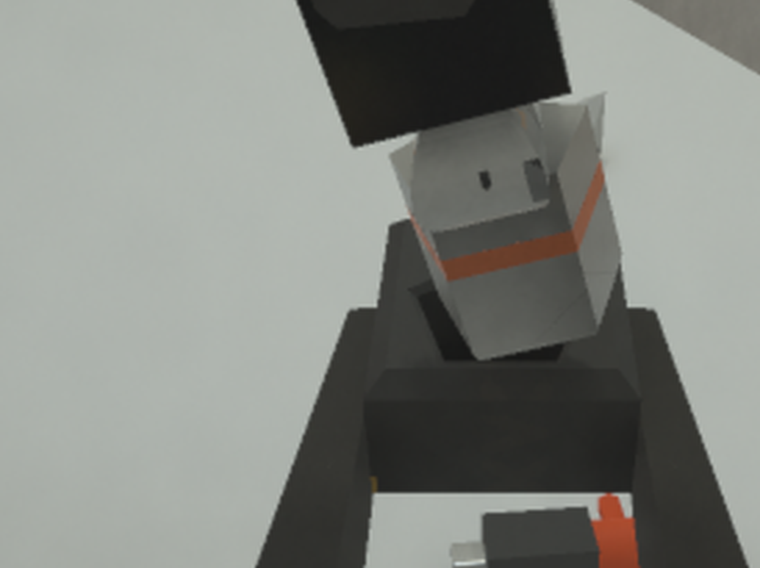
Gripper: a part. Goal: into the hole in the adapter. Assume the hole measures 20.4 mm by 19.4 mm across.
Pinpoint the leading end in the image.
(533, 300)

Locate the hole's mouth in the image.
(500, 307)

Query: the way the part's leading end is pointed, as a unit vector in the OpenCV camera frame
[0.25, 0.80, 0.54]

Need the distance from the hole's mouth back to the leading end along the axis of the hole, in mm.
9.8

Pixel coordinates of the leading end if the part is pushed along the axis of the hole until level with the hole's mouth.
(532, 370)

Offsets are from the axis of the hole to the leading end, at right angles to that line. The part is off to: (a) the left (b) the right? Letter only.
b

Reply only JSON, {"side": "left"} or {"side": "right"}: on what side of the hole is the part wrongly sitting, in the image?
{"side": "right"}

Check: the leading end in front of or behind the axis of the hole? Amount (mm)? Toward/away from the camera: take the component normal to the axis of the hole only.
11.0 mm in front

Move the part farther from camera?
Yes

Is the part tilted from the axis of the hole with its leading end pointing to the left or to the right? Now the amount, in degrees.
15° right

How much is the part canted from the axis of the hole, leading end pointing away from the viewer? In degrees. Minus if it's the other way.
-2
